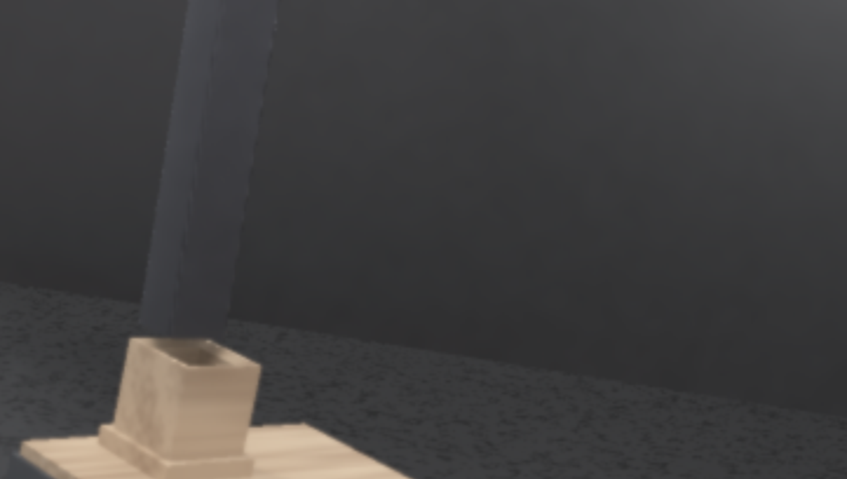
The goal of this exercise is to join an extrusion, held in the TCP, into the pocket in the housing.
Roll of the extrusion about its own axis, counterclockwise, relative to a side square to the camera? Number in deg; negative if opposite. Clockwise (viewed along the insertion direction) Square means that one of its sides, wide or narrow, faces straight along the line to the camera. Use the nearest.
+31
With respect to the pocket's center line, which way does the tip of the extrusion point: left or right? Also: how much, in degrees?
2° right
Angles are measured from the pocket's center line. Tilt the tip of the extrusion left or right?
Left
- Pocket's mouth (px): [195, 352]
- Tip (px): [181, 331]
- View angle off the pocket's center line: 76°
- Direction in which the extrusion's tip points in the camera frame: [-0.16, 0.98, 0.11]
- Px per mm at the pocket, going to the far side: 1.1
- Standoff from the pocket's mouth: 2.7 mm
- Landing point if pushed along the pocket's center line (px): [179, 342]
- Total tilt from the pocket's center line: 3°
